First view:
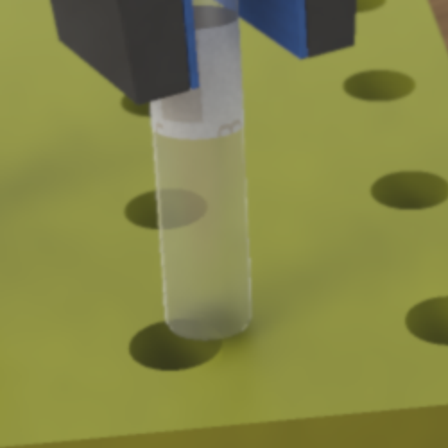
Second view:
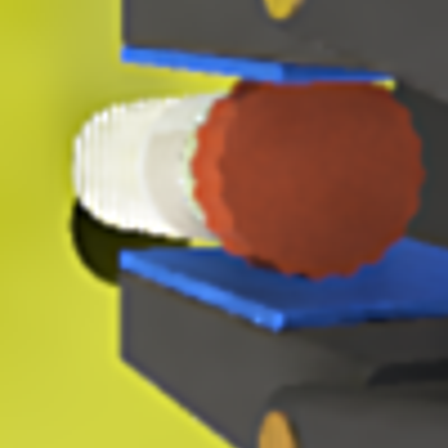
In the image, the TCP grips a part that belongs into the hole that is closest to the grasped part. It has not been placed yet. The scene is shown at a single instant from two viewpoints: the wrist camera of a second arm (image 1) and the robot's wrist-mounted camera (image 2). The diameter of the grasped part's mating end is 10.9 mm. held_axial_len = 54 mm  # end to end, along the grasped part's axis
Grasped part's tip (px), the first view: [209, 323]
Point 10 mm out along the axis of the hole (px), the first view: [168, 276]
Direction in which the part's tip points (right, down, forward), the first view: [-0.01, 0.90, 0.43]
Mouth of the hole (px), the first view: [175, 344]
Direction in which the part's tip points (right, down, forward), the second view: [-0.31, 0.09, 0.95]

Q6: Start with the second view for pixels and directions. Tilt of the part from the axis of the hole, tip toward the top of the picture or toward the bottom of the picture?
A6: Down
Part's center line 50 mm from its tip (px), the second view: [303, 169]
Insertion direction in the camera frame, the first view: [-0.01, 0.83, 0.56]
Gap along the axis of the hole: 0.0009 m

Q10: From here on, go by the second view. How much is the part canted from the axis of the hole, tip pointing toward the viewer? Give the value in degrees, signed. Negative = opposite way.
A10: -8

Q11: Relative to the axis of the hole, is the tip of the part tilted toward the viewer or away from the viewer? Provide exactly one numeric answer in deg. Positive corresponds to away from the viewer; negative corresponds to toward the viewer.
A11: 8

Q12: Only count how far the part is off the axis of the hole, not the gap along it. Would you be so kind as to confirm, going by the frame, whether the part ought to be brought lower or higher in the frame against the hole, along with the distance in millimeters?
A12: Lower, 4.7 mm

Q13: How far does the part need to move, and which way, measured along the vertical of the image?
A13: 4.7 mm toward the bottom
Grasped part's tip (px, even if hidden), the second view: [130, 165]
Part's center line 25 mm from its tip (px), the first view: [198, 135]
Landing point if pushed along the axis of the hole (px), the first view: [209, 329]
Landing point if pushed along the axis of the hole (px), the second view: [126, 164]

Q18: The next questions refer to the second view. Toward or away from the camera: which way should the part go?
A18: Away from the camera

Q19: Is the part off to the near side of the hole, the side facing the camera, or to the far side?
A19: near
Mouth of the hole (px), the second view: [133, 222]
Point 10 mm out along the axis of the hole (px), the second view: [174, 236]
